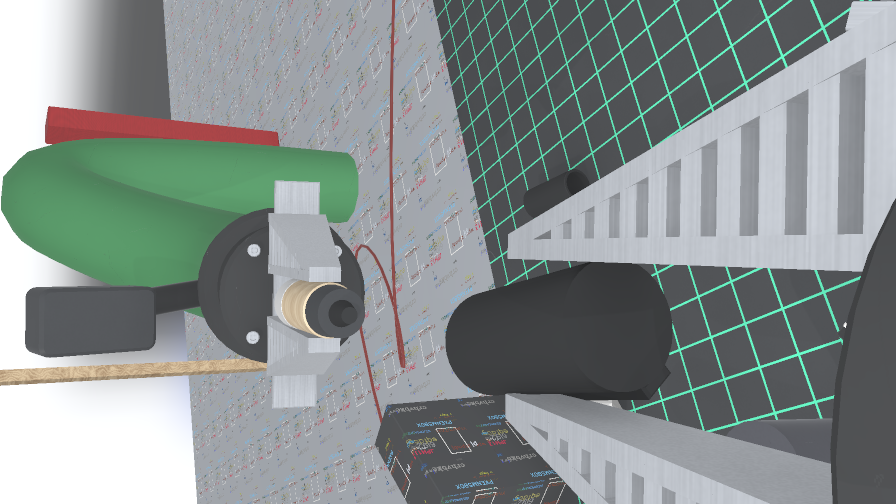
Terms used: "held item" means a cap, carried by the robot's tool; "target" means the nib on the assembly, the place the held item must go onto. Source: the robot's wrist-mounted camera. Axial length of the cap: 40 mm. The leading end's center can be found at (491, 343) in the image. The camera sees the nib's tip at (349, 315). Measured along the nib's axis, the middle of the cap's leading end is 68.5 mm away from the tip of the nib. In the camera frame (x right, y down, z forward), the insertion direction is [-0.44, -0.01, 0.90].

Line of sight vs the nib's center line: 19 degrees
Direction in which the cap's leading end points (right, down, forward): [-0.42, 0.18, 0.89]
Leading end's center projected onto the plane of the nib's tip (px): (369, 314)
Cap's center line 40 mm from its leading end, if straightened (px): (622, 374)
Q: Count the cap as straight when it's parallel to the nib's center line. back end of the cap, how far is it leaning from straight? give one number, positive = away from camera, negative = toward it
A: -3°
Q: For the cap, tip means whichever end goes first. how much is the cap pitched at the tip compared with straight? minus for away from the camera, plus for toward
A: -3°
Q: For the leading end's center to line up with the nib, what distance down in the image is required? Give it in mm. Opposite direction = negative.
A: +1.6
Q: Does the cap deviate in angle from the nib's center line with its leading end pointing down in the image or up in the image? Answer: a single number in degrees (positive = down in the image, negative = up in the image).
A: +10
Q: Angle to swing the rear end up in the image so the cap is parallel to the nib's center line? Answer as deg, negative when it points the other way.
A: -10
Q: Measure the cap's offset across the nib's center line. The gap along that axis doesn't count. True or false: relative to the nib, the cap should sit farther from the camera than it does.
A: False
